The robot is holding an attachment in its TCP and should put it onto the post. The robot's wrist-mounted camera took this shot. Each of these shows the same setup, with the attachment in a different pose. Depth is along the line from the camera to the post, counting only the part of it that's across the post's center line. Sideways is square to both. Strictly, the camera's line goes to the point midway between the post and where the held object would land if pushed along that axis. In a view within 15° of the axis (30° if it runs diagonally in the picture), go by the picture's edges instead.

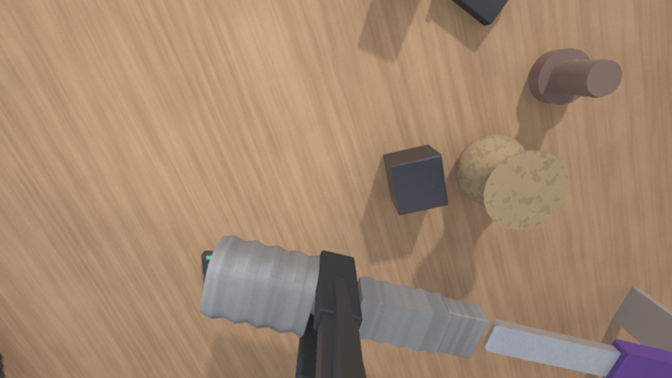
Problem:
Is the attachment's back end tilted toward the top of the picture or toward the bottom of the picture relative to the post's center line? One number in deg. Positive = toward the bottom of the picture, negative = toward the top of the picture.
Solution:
0
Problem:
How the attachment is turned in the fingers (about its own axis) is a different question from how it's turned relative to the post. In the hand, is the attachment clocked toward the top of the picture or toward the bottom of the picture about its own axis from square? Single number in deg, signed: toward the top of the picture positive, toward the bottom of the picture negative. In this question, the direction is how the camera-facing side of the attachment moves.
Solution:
0
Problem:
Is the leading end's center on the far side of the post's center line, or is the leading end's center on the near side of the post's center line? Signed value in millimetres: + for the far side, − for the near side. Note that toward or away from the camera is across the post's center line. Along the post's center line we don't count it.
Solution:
0.0
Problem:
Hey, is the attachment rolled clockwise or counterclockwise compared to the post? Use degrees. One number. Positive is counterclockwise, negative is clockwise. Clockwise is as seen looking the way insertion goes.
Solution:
0
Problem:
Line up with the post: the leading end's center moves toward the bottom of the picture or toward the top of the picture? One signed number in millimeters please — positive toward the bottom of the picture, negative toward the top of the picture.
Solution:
0.0
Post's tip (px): [488, 334]
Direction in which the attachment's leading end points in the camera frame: [0.96, 0.25, 0.10]
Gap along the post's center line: 5.6 mm

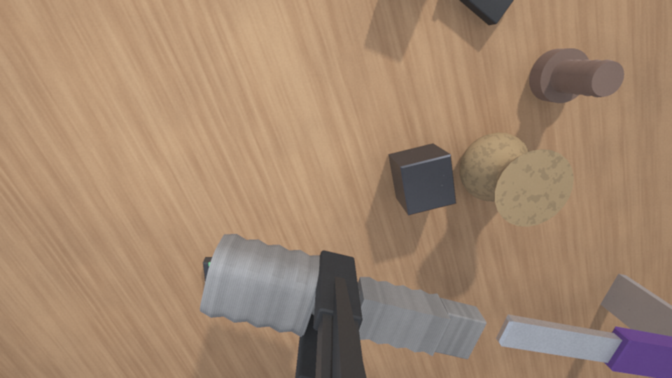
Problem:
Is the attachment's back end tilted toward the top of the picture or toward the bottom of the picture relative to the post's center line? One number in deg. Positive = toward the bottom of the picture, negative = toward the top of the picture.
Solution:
-4
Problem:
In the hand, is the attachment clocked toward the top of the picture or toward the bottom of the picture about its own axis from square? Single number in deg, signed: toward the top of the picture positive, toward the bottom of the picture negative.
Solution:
0
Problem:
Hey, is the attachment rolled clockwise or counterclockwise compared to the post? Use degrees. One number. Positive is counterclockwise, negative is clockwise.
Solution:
0
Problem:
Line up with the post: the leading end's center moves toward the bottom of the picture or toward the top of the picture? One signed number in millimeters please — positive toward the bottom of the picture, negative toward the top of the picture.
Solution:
-2.8
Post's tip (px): [502, 329]
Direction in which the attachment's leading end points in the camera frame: [0.96, 0.27, 0.13]
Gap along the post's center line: 12.4 mm

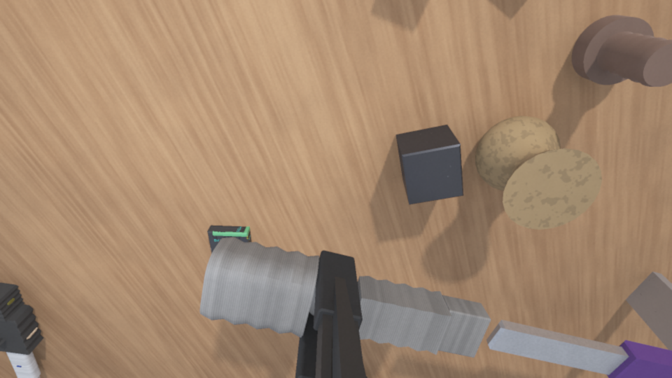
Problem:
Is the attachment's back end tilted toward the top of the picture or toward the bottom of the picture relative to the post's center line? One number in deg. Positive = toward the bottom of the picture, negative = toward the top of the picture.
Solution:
1
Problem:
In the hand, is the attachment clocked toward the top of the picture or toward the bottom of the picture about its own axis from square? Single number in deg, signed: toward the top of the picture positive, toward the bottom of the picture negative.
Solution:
0
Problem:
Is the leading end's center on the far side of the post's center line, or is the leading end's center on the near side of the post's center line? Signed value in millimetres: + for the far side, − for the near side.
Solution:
0.1
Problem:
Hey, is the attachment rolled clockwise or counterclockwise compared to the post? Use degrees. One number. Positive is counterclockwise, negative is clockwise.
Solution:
12
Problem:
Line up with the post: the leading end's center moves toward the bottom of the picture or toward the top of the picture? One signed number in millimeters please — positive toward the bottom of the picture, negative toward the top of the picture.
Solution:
0.2
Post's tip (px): [493, 333]
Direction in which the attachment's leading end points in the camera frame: [0.97, 0.22, 0.07]
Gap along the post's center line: 6.1 mm

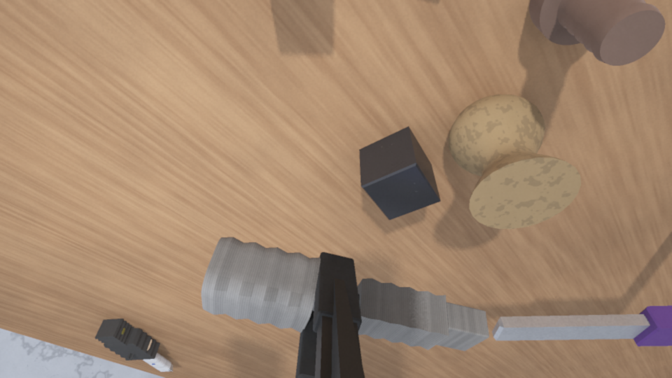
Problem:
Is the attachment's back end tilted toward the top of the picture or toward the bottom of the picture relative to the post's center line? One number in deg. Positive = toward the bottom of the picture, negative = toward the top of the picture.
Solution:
-12
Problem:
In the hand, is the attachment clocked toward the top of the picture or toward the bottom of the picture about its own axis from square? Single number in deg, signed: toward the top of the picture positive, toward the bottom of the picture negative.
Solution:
-31
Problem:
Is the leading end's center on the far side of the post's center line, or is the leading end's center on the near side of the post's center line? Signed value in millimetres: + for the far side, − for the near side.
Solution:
-1.5
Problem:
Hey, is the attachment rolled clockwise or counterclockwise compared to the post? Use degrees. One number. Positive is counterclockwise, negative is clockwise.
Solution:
-4
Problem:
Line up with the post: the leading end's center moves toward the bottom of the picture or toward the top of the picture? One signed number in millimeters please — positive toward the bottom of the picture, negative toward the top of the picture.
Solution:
-0.7
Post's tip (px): [495, 329]
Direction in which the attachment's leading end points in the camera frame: [0.96, 0.25, 0.10]
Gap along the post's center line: 8.1 mm

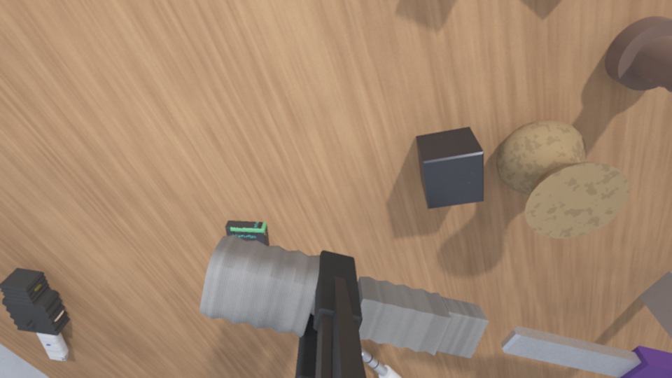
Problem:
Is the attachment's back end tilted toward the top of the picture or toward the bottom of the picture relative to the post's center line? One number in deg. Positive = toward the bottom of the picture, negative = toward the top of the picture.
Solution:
0
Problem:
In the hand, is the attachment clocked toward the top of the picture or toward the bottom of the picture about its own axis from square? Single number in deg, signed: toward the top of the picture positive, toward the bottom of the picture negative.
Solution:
0
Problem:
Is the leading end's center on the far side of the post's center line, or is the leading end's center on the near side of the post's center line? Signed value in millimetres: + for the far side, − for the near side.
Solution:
0.0
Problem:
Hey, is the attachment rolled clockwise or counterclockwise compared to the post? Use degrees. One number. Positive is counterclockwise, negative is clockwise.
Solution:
17
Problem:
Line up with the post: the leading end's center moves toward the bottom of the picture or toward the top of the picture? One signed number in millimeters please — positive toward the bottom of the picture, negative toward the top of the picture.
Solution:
0.0
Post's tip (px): [508, 338]
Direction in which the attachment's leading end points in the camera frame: [0.96, 0.25, 0.10]
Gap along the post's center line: 13.3 mm

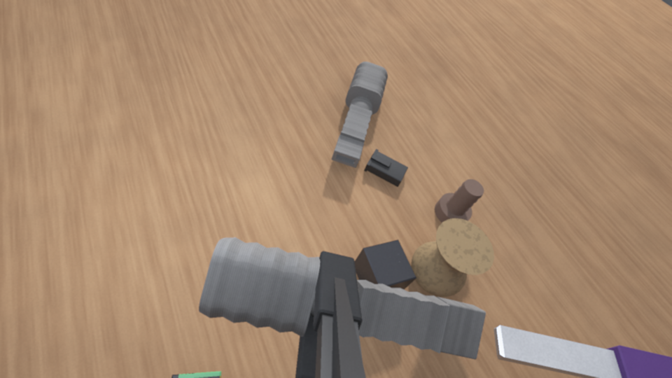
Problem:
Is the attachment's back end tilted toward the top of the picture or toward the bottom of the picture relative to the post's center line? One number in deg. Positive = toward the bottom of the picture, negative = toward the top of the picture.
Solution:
0
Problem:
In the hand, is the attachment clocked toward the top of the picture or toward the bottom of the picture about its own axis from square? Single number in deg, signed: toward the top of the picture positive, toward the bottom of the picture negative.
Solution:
22
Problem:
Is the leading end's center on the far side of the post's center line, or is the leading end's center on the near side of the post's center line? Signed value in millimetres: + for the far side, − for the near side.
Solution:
-4.3
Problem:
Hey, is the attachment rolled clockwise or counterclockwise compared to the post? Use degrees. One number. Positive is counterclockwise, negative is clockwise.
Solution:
-33
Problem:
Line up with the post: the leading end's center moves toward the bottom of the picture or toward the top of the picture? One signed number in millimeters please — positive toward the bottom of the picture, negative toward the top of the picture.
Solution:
1.8
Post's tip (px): [496, 341]
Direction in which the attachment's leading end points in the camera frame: [0.96, 0.25, 0.10]
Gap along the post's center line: 11.7 mm

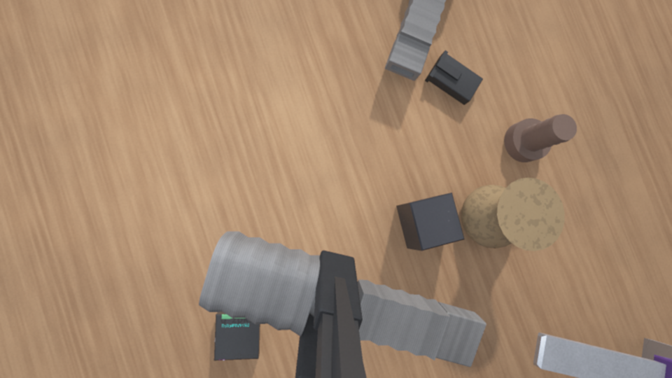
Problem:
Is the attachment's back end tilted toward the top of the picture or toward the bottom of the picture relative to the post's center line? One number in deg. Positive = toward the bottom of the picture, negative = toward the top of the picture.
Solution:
-2
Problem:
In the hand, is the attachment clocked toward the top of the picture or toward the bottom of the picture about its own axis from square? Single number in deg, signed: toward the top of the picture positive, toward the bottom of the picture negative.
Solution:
13
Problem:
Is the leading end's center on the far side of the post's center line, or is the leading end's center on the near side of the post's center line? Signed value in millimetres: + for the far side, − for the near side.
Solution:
5.5
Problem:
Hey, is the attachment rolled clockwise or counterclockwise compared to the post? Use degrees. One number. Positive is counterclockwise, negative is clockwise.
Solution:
-12
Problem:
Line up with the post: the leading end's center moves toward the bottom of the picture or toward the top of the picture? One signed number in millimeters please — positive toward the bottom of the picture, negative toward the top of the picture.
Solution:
-1.6
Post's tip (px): [537, 349]
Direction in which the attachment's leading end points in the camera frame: [0.95, 0.29, 0.10]
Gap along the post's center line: 21.9 mm

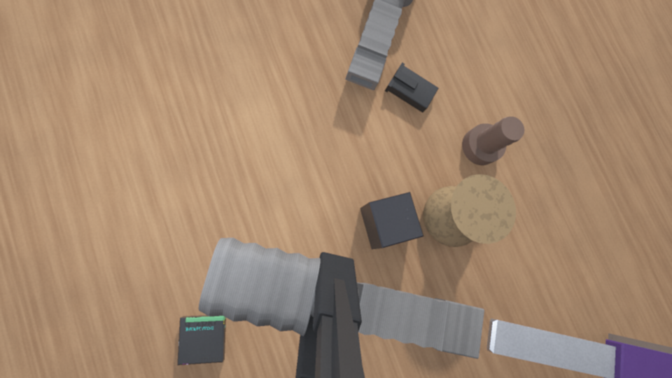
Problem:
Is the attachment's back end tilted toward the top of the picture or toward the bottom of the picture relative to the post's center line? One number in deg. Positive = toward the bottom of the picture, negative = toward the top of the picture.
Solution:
0
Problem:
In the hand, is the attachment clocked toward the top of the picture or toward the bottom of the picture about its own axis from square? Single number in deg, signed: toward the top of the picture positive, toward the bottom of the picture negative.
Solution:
31
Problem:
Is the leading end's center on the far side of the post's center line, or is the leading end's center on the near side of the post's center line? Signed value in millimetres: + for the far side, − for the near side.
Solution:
0.0
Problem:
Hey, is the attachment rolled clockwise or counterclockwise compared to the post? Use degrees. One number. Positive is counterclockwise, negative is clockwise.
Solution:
1
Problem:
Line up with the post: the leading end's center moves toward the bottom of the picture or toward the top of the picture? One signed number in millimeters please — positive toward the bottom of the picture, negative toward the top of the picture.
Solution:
0.0
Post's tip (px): [489, 334]
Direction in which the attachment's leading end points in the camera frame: [0.96, 0.25, 0.10]
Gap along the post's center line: 6.0 mm
